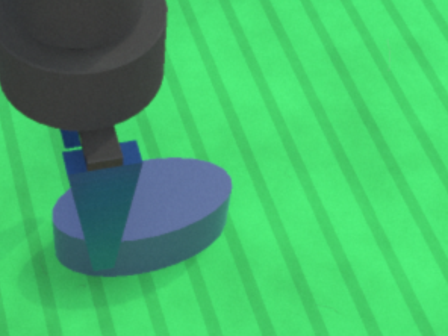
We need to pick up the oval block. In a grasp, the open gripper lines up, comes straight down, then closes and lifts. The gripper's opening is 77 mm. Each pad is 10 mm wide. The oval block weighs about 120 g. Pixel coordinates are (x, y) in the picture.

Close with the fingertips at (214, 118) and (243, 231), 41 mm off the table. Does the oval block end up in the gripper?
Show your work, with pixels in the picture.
Way in: clear.
Between the pads: nothing. They close 7 mm short of it.
Answer: No
